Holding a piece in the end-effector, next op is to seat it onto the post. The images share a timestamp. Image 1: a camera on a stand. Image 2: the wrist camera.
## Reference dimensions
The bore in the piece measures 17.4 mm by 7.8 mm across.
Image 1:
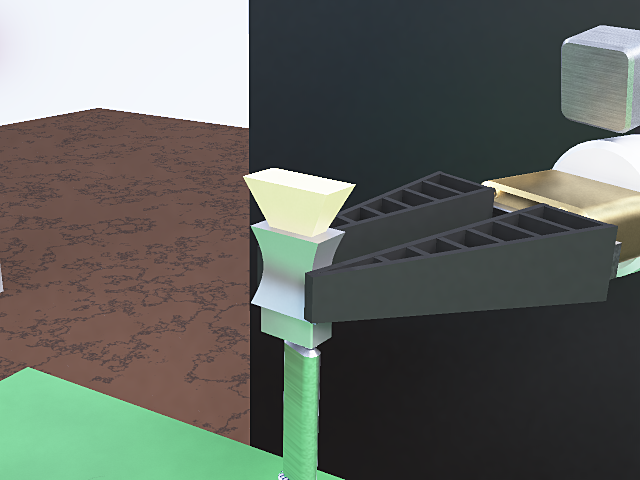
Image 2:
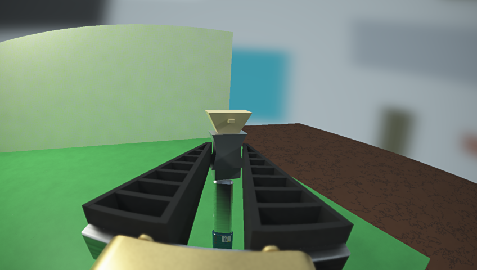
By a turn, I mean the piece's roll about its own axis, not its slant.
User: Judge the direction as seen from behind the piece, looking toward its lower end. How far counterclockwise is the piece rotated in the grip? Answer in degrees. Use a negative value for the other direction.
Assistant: +19
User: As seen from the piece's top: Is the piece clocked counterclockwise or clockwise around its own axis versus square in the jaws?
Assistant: Counterclockwise
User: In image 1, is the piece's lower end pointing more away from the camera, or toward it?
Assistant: Away
